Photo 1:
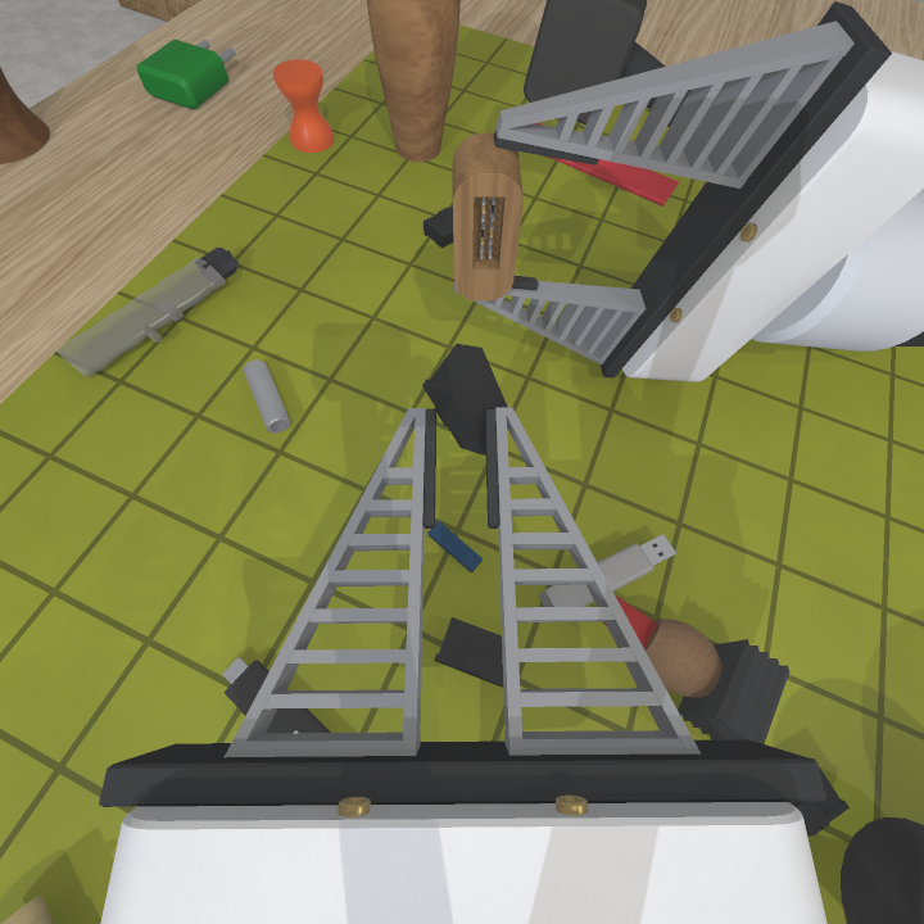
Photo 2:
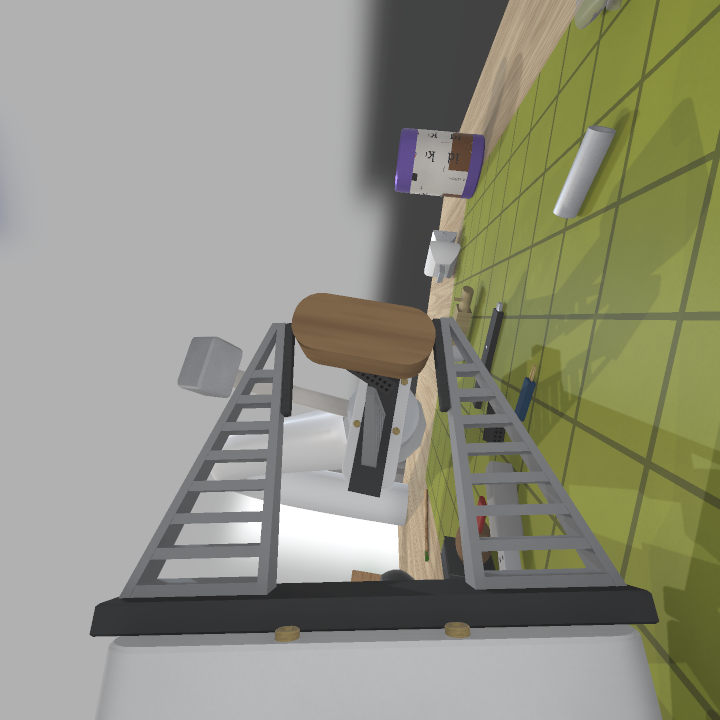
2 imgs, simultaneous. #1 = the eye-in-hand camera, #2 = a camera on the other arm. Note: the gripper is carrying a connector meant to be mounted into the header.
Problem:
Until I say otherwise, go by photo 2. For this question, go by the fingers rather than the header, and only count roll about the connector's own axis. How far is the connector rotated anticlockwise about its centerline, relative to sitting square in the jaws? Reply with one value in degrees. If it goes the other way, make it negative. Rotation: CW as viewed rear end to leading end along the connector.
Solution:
24

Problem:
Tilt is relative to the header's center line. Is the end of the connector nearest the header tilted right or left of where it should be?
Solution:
left

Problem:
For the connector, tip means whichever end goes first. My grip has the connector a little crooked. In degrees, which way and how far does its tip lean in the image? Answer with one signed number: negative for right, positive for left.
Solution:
10°

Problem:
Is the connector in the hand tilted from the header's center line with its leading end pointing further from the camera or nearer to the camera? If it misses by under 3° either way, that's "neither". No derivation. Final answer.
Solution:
Nearer

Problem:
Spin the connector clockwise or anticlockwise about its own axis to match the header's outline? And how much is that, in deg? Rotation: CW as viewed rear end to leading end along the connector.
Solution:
Clockwise, 23°

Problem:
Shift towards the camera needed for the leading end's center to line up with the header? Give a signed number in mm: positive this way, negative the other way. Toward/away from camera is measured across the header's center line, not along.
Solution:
0.4
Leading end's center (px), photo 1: [485, 378]
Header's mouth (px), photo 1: [487, 236]
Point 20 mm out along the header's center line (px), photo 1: [490, 290]
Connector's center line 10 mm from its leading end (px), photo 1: [464, 408]
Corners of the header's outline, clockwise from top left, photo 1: [474, 197], [505, 196], [498, 269], [472, 269]
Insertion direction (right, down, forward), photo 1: [-0.02, -0.91, 0.42]
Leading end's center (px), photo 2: [371, 377]
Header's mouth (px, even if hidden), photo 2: [353, 345]
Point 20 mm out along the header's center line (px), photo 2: [356, 363]
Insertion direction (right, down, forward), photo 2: [-0.03, -0.31, -0.95]
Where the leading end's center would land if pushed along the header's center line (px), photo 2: [370, 342]
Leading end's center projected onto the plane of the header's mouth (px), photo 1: [479, 252]

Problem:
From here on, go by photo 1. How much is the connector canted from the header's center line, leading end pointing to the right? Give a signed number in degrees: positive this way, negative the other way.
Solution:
31
